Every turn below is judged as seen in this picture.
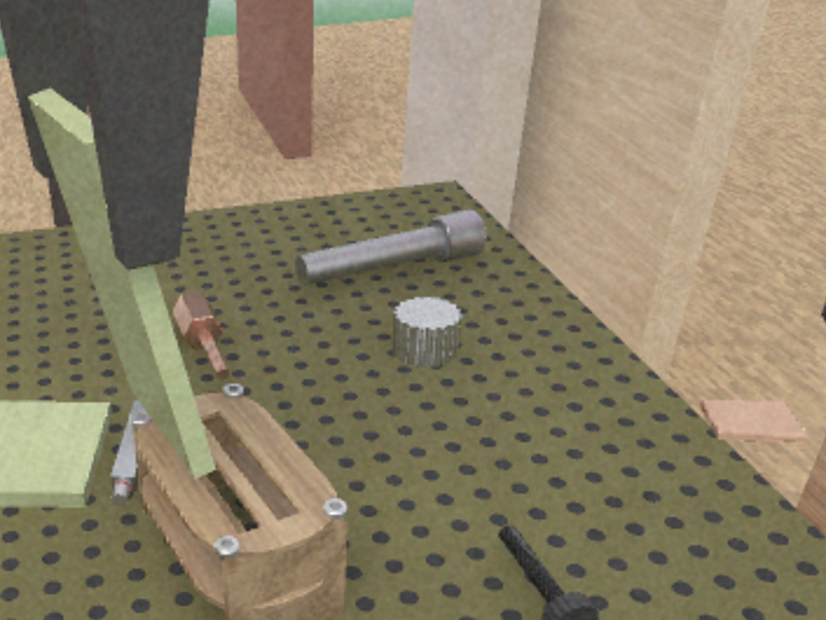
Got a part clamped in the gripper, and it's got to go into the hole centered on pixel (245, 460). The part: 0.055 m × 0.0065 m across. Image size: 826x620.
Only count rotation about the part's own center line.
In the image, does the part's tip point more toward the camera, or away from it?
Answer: away
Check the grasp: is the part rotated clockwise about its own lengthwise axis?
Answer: yes
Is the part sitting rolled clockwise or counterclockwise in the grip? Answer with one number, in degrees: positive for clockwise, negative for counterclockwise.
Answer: 2
